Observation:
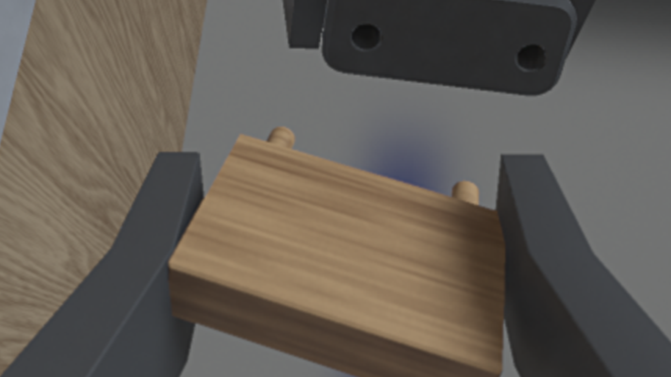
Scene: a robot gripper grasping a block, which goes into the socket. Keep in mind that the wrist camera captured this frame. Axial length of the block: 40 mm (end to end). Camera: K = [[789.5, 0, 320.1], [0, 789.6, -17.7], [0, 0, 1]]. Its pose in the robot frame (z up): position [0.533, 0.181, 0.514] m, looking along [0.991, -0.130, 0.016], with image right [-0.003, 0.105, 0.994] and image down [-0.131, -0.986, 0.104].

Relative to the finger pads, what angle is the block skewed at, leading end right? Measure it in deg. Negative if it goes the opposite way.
+11
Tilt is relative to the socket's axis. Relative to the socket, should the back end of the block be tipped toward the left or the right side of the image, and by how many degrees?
Toward the right side, 11 degrees
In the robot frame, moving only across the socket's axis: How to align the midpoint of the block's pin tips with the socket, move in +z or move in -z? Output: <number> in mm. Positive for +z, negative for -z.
+14.7
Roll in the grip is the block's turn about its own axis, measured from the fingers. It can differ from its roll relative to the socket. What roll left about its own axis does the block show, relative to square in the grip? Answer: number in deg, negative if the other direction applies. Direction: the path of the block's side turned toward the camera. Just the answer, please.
-12
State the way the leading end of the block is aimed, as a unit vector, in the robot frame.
[0.94, 0.29, 0.19]
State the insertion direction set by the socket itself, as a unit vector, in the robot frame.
[0.95, 0.31, 0.00]
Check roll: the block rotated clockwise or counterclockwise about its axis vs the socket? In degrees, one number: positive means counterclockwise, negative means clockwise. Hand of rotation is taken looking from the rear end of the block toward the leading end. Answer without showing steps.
-3
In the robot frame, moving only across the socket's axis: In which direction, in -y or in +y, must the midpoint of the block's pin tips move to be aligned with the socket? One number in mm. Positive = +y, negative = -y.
+10.4
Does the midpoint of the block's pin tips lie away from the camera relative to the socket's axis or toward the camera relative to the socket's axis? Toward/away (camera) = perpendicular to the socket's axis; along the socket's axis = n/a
away
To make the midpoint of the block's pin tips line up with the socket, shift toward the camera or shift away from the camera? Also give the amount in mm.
toward, 6.8 mm
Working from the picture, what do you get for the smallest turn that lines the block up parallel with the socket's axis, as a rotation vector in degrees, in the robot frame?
[-3, 11, 1]
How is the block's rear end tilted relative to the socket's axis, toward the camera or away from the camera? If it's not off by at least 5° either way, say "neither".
neither
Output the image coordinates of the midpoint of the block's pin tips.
[373, 162]
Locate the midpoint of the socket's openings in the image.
[449, 48]
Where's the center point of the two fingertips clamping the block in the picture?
[349, 207]
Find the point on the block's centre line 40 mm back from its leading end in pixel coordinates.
[324, 341]
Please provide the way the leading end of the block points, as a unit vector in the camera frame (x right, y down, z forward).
[0.22, -0.39, 0.89]
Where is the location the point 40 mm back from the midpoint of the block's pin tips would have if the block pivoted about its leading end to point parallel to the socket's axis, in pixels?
[381, 354]
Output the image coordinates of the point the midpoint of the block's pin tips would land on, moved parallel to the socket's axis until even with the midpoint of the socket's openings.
[369, 86]
